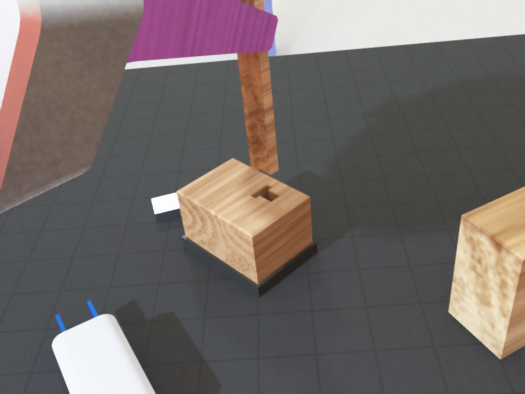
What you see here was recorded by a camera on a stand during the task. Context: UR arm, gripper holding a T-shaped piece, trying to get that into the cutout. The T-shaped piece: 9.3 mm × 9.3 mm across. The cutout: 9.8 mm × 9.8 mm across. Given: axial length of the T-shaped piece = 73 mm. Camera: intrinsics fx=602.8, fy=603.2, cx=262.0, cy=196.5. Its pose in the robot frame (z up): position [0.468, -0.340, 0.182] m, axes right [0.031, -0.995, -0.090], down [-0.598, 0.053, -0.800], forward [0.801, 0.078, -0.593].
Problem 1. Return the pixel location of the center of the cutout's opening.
x=266, y=193

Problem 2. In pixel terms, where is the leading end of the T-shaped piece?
x=267, y=168

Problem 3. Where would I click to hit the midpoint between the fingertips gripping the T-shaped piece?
x=261, y=29

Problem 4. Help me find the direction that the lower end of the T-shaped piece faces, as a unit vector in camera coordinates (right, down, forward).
[0.09, 0.80, 0.59]

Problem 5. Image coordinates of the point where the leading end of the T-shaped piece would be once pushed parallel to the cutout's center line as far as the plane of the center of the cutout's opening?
x=269, y=191

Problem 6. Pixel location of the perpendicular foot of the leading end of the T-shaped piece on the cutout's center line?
x=264, y=170

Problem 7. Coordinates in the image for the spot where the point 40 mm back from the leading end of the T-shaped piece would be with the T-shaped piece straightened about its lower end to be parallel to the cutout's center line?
x=257, y=79

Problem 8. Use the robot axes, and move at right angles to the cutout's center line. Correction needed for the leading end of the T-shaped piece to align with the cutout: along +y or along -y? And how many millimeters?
+y, 1.0 mm

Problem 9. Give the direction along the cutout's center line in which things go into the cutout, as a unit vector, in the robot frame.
[0.00, 0.00, -1.00]

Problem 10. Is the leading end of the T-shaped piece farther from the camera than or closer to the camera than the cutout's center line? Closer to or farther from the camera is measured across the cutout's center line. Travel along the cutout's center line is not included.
Farther

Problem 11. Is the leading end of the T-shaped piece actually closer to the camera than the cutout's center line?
No

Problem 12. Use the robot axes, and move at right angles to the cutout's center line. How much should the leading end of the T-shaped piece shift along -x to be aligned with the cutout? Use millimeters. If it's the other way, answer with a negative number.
1.2

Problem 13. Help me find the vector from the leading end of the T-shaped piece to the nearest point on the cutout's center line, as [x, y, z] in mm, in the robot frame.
[-1.2, 1.0, 0.0]

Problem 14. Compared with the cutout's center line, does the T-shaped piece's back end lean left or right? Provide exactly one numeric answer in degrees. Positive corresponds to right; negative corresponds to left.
0
